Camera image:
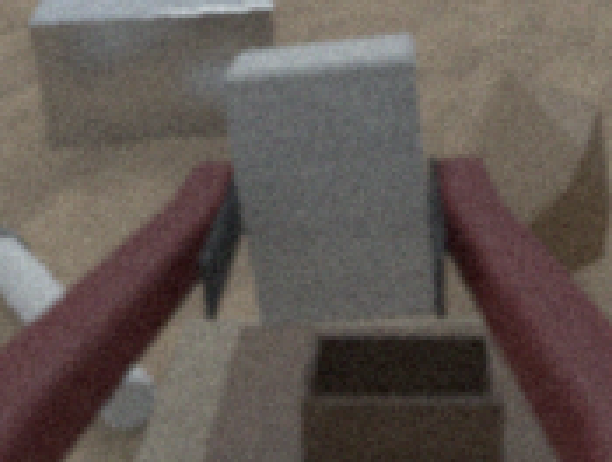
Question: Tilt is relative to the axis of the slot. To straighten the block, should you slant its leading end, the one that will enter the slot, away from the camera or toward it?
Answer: away
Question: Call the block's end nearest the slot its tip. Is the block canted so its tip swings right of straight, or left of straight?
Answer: Right
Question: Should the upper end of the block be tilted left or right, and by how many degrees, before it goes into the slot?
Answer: Right, 5 degrees
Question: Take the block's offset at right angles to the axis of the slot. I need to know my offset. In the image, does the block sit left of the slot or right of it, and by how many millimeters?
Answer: Left of it, 9.0 mm
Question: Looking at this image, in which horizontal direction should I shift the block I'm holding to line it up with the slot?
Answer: To the right.
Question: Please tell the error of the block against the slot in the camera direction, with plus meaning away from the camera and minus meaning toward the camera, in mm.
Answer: +3.2 mm
